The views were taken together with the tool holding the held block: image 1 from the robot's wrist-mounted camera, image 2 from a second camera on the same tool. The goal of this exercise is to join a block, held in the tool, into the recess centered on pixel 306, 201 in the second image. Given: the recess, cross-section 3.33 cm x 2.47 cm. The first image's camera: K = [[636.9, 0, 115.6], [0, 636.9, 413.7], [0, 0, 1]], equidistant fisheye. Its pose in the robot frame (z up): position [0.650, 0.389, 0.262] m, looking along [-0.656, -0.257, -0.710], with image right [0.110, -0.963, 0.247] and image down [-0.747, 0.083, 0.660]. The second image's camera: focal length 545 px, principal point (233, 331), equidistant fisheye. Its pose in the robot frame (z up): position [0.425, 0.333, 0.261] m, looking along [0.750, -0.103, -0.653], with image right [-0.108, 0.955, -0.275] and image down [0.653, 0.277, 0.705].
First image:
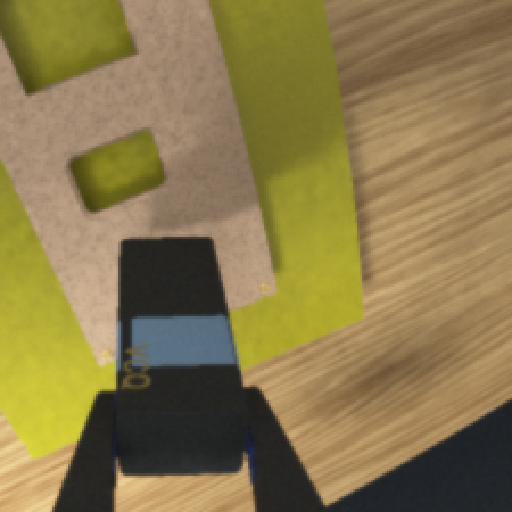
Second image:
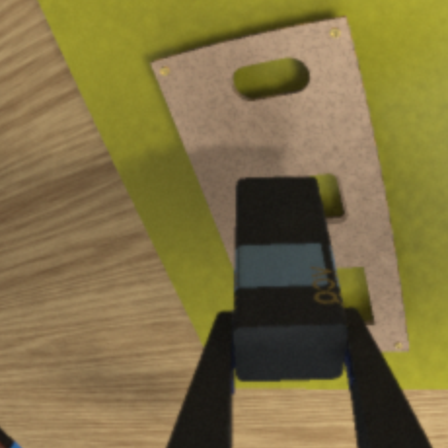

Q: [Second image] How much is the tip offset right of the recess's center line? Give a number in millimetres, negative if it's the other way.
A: -11.6
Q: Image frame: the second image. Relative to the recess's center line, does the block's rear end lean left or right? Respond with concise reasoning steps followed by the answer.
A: Tip at (277, 201)
50 mm back along its center line: (284, 281)
If it were straight, that would be at (244, 281)
The difference has a component of 37.2 px right
At about 3.03 px/mm, that's 37.2 / 3.03 = 12.3 mm
Its rear end leans asin(12.3 / 50) = 14° that way, so its tip points left
So: Right
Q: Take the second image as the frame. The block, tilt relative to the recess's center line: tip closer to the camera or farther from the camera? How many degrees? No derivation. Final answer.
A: Farther, 6 degrees
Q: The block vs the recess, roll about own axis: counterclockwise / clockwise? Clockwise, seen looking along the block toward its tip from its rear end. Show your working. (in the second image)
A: Across its tip, its midline runs from (237, 203) to (316, 200)
Matched to the recess, that would run from (239, 211) to (315, 192)
So it's rolled about 15° clockwise
So: Clockwise
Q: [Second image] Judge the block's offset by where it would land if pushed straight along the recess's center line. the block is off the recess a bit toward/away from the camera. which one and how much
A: toward, 18.8 mm
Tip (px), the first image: (166, 266)
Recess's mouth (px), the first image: (120, 174)
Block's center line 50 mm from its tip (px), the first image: (175, 359)
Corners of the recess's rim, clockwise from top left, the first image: (67, 163), (152, 129), (170, 185), (90, 218)
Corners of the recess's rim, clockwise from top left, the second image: (265, 183), (334, 174), (345, 219), (279, 225)
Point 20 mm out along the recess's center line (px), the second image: (298, 224)
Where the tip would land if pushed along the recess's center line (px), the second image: (294, 160)
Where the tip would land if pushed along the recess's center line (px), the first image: (138, 222)
